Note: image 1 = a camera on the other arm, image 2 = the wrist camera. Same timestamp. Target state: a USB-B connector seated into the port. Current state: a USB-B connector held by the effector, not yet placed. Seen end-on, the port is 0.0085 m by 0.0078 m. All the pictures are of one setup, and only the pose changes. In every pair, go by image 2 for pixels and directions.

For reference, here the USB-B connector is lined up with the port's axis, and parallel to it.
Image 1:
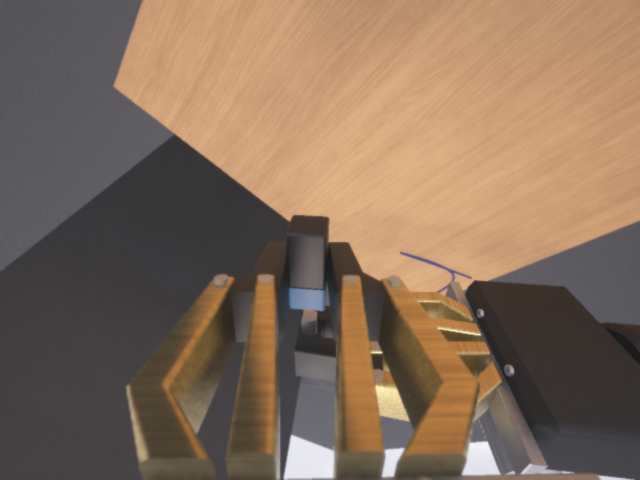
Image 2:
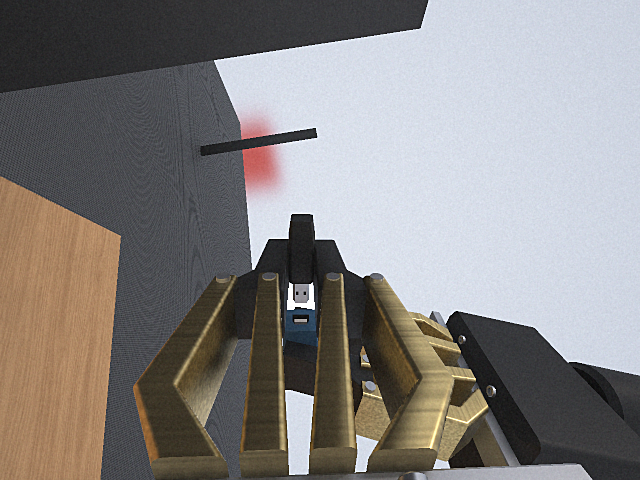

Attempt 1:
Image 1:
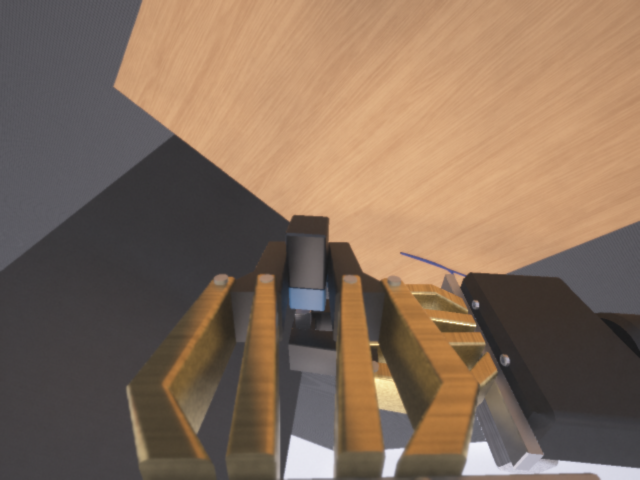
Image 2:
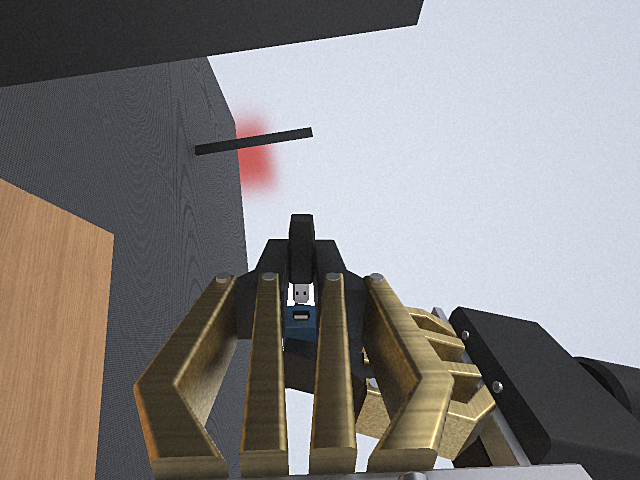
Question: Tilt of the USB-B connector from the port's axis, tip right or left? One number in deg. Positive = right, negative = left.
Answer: 0
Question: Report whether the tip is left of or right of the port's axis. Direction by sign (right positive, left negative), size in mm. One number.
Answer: -0.2
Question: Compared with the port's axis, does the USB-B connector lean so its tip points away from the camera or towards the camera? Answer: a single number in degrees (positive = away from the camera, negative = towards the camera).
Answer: 0
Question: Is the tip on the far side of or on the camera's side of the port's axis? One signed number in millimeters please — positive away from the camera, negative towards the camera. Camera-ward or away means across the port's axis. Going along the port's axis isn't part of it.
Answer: 3.0
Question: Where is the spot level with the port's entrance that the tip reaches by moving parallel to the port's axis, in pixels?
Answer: [300, 311]

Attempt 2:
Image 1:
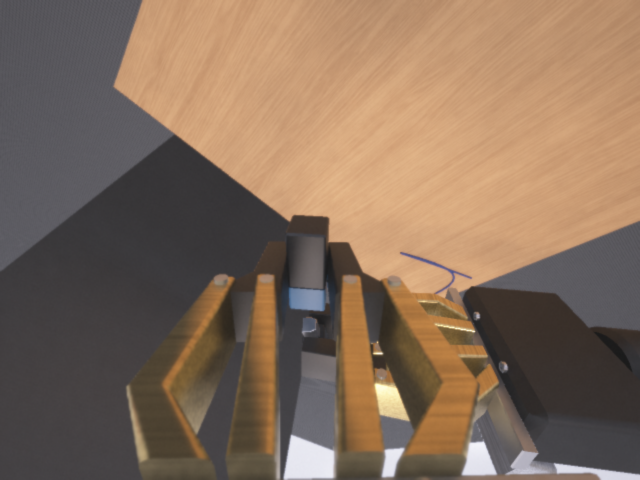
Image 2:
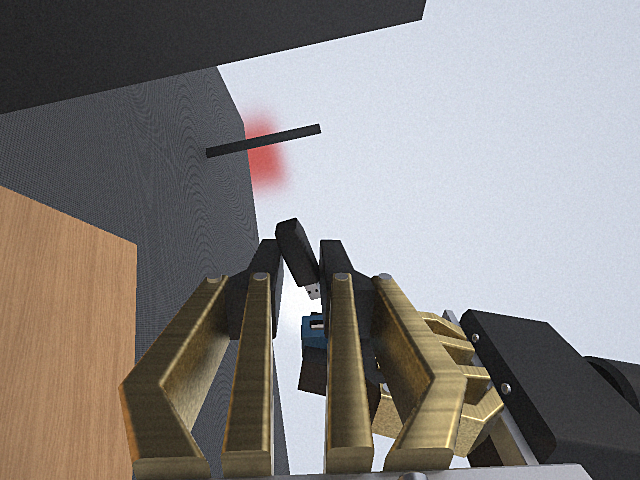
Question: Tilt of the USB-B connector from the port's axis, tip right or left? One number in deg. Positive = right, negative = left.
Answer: 17
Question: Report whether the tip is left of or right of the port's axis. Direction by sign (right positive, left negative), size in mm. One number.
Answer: 0.0
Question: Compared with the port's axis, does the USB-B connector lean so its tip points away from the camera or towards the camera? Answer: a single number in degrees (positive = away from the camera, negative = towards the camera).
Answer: 9
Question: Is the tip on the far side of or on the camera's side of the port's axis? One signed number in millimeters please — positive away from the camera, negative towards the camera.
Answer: 0.2
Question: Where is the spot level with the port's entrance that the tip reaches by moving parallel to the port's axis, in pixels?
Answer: [317, 324]
